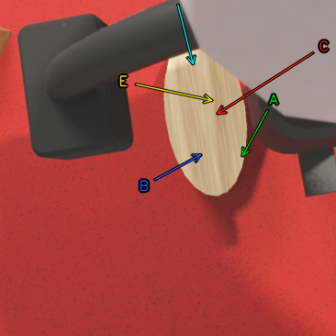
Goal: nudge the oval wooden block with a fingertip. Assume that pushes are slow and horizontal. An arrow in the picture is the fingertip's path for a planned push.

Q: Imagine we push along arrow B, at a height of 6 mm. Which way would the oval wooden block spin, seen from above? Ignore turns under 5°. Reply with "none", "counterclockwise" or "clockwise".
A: counterclockwise
